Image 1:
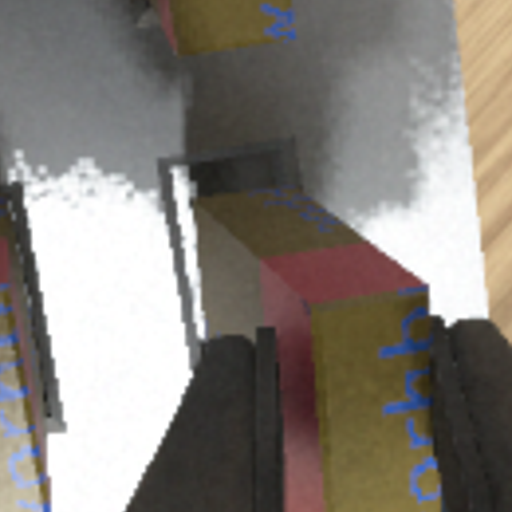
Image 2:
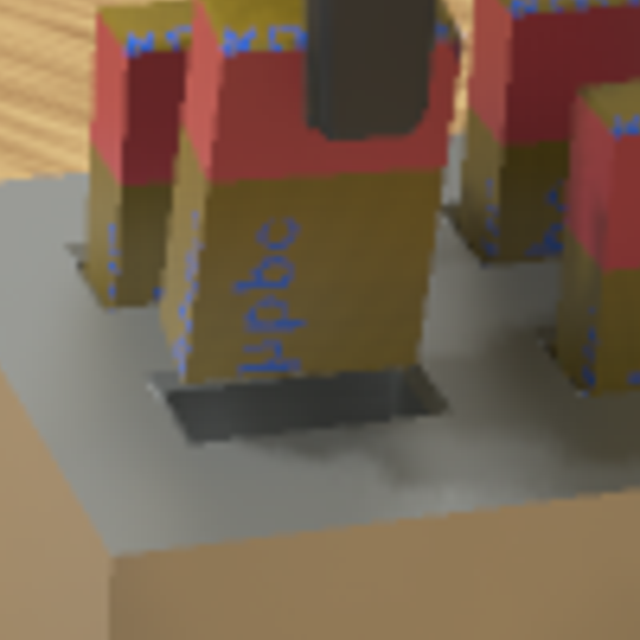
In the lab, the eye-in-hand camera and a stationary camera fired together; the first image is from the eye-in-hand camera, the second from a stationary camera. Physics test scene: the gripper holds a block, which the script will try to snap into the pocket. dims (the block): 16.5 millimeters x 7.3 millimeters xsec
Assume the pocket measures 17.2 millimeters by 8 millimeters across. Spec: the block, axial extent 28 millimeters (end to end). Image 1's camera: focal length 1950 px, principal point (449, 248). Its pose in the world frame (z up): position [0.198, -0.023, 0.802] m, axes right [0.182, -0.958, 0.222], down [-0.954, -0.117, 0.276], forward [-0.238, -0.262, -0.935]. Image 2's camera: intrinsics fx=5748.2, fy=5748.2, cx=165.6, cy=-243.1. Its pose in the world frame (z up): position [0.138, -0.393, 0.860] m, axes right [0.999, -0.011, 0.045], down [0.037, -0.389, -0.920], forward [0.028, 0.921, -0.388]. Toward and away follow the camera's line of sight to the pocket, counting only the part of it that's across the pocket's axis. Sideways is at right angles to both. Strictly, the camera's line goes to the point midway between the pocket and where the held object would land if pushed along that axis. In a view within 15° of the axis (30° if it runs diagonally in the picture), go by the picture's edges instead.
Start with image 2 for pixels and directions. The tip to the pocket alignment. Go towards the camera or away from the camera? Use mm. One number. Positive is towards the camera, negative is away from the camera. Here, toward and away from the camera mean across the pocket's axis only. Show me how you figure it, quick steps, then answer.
Image 2: tip at (287, 347), pocket at (298, 393)
Image 1: tip at (249, 302), pocket at (245, 274)
Let g be the gap along the axis, d the offset away from image 2's camera, and s the offset to the right in image 2
s ≈ -0.9 mm
In image 2 it looks 3.1 mm out along the axis: 0.87 g + 0.49 d = 3.1
In image 1 it looks -0.4 mm across the axis (right is positive): -0.82 d + 0.57 s = -0.4
Solving: g = 3.6 mm, d = -0.1 mm
Answer: -0.1
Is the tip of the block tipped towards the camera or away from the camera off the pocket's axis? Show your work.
Tip at (287, 347)
10 mm back along its center line: (302, 229)
If it were straight, that would be at (295, 217)
The difference has a component of 9.6 px towards the camera
At about 6.81 px/mm, that's 9.6 / 6.81 = 1.4 mm
Its tail end leans asin(1.4 / 10) = 8° that way, so its tip points away from the camera
Answer: Away
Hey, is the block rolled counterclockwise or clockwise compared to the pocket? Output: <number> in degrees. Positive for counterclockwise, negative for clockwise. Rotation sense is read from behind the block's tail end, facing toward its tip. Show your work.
Across its tip, its midline runs from (177, 354) to (396, 339)
Matched to the pocket, that would run from (179, 359) to (393, 334)
So it's rolled about 4° clockwise
Answer: -4
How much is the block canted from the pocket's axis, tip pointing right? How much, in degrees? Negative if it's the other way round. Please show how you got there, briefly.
Tip at (287, 347)
10 mm back along its center line: (302, 229)
If it were straight, that would be at (295, 217)
The difference has a component of 8.2 px right
At about 14.75 px/mm, that's 8.2 / 14.75 = 0.6 mm
Its tail end leans asin(0.6 / 10) = 3° that way, so its tip points left
Answer: -3
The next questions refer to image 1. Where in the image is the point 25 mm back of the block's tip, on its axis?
(364, 414)
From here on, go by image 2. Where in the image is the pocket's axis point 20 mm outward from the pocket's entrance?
(314, 133)
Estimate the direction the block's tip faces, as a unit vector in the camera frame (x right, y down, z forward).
[-0.09, 0.85, 0.52]
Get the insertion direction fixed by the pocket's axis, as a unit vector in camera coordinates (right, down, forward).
[-0.04, 0.92, 0.39]
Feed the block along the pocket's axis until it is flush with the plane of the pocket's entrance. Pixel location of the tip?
(284, 393)
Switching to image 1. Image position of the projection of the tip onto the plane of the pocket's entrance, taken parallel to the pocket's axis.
(243, 287)
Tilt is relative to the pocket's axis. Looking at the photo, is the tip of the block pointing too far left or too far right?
It's pointing too far left.
